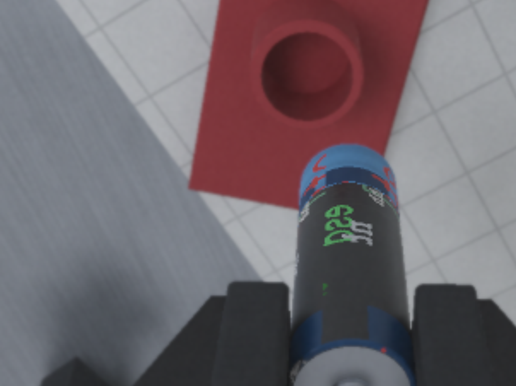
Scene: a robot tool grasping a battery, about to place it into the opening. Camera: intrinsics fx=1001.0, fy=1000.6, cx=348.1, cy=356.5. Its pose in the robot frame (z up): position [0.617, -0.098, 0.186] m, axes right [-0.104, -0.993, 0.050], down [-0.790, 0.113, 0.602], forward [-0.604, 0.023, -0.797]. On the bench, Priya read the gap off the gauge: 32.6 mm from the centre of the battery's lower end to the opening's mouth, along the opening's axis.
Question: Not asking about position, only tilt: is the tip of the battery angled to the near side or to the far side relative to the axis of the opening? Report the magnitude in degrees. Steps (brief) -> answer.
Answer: If it were straight, the battery would be seen about 28° from end-on
It's seen about 26° from end-on
Its back end leans 28 - 26 = 2° to the near side, so its tip points to the far side
=> far side, 2°

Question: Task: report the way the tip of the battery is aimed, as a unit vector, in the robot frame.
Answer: [-0.02, -0.04, -1.00]

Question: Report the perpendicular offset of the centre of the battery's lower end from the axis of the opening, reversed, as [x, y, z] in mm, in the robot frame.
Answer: [4.8, 5.0, 0.0]

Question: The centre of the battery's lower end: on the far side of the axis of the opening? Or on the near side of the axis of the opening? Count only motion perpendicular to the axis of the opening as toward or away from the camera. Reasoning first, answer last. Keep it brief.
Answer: Tip at [348, 187], opening at [307, 77]
Gap along the axis ≈ 32.6 mm
Pushed straight in, it lands at [339, 100]
Its miss has a component of 25.2 px to the far side
Scale that way ≈ 5.52 px/mm
Offset = 25.2 / 5.52 = 4.6 mm
=> far side

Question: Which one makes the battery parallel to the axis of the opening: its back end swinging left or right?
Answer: right

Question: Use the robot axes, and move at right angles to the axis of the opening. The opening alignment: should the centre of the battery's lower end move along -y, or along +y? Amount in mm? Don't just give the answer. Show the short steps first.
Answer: Move right ≈ -5.2 mm, along [-0.04, -1.00, 0.00]
Move to the far side ≈ -4.6 mm, along [-1.00, 0.04, 0.00]
y: -5.2 × -1.0 + -4.6 × 0.04 = 5.0 mm
=> +y, 5.0 mm

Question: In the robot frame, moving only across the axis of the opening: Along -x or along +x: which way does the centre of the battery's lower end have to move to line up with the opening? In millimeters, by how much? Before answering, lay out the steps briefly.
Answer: Move right ≈ -5.2 mm, along [-0.04, -1.00, 0.00]
Move to the far side ≈ -4.6 mm, along [-1.00, 0.04, 0.00]
x: -5.2 × -0.04 + -4.6 × -1.0 = 4.8 mm
=> +x, 4.8 mm
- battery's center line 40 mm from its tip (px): [350, 341]
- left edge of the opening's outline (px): [261, 81]
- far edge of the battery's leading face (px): [351, 229]
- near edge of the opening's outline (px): [303, 32]
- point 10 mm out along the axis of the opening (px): [308, 100]
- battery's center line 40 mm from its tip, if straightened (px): [365, 346]
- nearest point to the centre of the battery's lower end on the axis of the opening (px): [311, 162]
